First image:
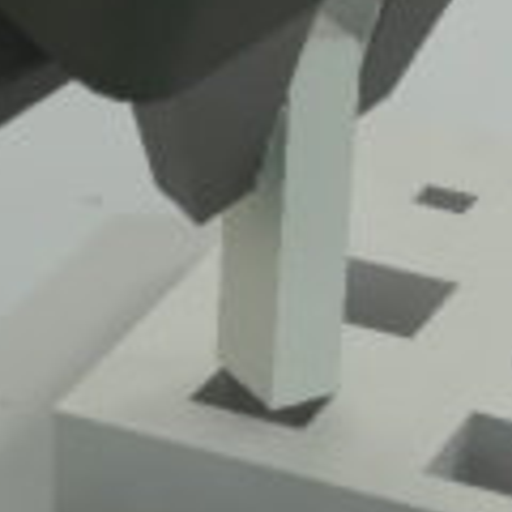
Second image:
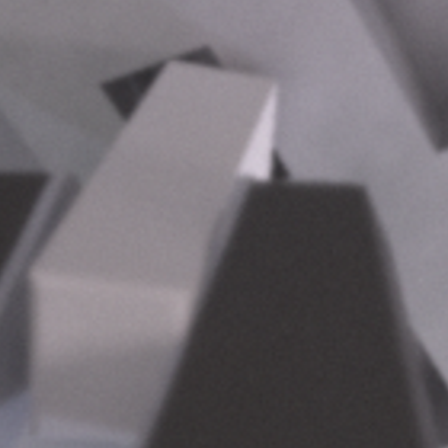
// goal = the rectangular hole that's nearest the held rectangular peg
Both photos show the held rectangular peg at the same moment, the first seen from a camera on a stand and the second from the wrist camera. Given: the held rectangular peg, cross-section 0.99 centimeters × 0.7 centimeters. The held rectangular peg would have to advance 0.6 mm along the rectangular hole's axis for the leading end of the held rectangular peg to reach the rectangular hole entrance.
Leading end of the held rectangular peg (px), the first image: [276, 380]
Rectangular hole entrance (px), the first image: [265, 393]
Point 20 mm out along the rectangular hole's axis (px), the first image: [270, 198]
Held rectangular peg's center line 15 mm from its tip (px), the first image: [284, 233]
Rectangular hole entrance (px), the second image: [199, 132]
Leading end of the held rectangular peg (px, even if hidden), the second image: [221, 130]
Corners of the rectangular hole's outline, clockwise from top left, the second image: [97, 84], [208, 44], [293, 176], [190, 215]
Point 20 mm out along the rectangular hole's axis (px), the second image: [127, 244]
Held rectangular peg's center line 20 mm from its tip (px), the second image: [166, 243]
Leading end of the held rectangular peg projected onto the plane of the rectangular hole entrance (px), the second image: [222, 127]
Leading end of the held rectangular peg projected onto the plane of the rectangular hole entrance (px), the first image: [276, 385]

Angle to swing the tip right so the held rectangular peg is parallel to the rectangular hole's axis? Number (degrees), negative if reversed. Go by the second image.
2

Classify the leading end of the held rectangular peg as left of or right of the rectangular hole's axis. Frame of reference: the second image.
Right

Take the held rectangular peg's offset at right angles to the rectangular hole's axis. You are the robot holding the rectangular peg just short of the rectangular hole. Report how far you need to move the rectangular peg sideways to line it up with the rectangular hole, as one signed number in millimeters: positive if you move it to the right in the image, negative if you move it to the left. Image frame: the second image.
-1.7 mm

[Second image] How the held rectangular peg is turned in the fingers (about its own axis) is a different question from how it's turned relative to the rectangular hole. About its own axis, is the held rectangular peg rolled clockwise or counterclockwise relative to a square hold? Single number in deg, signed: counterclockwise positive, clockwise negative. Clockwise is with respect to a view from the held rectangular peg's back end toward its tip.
-14

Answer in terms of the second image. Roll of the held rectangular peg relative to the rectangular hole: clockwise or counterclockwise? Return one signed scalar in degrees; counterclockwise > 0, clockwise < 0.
-34

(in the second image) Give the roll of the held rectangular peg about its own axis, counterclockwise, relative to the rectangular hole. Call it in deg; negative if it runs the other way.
-34
